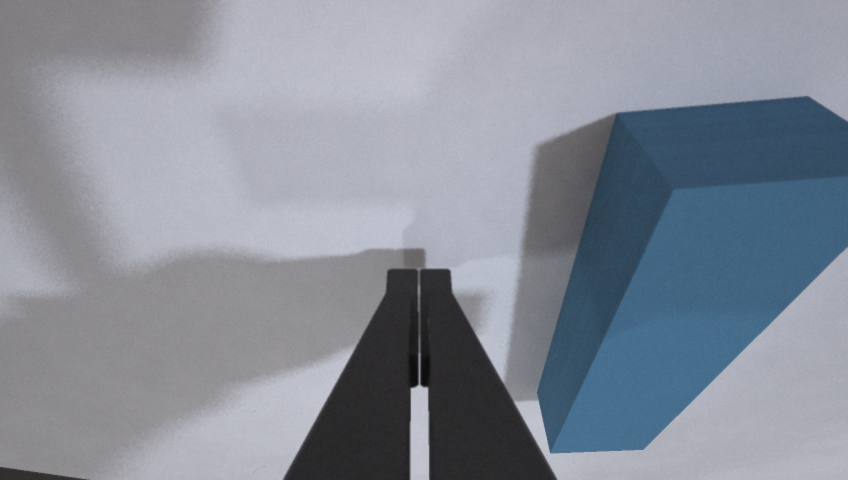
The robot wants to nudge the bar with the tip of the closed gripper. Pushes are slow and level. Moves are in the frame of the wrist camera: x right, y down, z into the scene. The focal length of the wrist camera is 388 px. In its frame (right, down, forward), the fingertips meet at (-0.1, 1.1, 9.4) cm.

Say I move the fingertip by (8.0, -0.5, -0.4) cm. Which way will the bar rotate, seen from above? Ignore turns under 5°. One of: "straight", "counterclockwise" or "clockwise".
clockwise
